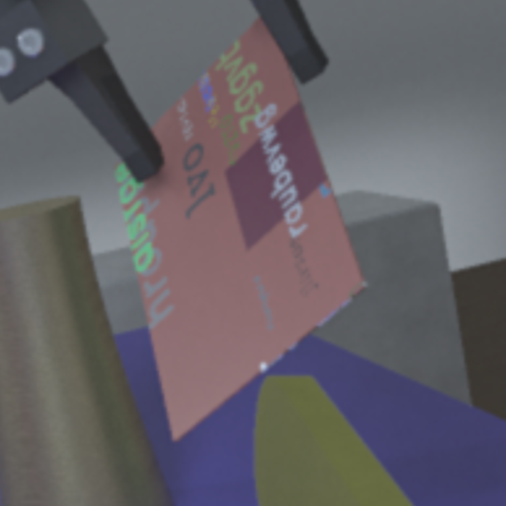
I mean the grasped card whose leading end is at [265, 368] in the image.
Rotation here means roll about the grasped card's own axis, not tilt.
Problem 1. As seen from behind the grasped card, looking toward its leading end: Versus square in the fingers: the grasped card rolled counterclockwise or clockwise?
clockwise
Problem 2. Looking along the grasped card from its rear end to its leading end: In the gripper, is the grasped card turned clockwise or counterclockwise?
clockwise
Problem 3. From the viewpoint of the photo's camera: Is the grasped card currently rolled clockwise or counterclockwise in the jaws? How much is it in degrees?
counterclockwise, 17°
